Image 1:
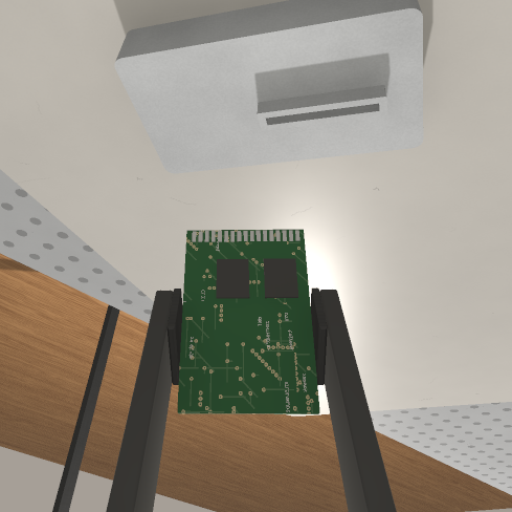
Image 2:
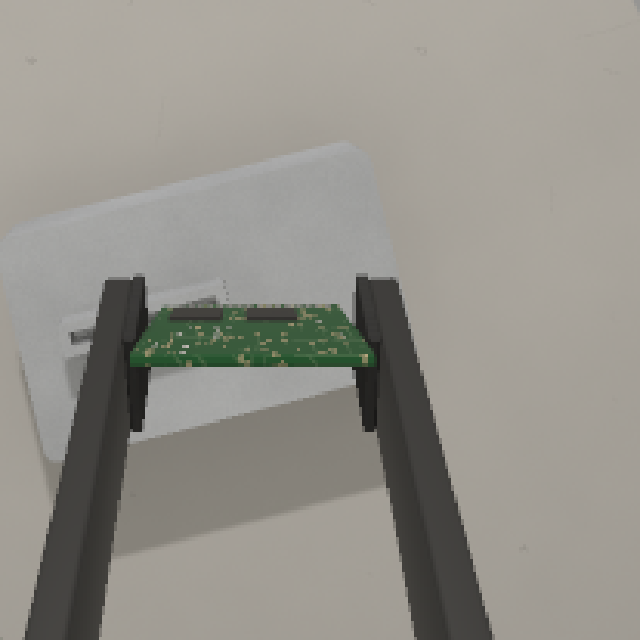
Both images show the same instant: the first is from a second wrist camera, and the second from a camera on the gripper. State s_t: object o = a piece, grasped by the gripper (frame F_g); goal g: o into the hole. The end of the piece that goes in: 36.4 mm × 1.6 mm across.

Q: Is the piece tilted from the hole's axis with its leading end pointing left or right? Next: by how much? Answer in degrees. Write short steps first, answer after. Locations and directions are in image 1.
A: Leading end at (244, 230)
50 mm back along its center line: (248, 410)
If it were straight, that would be at (231, 400)
The difference has a component of 14.5 px right
At about 3.99 px/mm, that's 14.5 / 3.99 = 3.6 mm
Its back end leans asin(3.6 / 50) = 4° that way, so its leading end points left
=> left, 4°
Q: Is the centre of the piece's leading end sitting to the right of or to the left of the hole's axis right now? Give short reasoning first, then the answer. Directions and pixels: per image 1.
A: Leading end at (244, 230), hole at (321, 114)
Gap along the axis ≈ 38.6 mm
Pushed straight in, it lands at (251, 143)
Its miss has a component of 69.2 px left
Scale that way ≈ 2.84 px/mm
Offset = 69.2 / 2.84 = 24.4 mm
=> left
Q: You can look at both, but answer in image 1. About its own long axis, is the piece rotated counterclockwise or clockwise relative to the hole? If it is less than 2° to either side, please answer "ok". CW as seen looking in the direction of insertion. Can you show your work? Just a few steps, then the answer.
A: Across its leading end, its midline runs from (187, 231) to (303, 230)
Matched to the hole, that would run from (189, 236) to (302, 224)
So it's rolled about 13° clockwise
=> clockwise
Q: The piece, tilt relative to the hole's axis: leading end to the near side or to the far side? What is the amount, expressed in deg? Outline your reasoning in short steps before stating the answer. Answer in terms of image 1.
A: If it were straight, the piece would be seen about 55° from end-on
It's seen about 65° from end-on
Its back end leans 65 - 55 = 10° to the far side, so its leading end points to the near side
=> near side, 10°
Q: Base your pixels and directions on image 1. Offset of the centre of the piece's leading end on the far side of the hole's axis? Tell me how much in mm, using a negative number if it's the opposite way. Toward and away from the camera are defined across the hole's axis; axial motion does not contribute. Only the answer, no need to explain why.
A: 14.3
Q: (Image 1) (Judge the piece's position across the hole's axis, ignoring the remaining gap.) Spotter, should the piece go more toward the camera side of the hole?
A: Yes
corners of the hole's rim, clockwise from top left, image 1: (265, 118), (379, 103), (379, 111), (267, 125)
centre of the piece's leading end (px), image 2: (250, 308)
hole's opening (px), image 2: (144, 321)
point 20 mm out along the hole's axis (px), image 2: (140, 351)
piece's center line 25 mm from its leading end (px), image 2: (250, 330)
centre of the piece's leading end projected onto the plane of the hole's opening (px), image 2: (237, 258)
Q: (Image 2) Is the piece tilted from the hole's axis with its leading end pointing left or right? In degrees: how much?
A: right, 4°
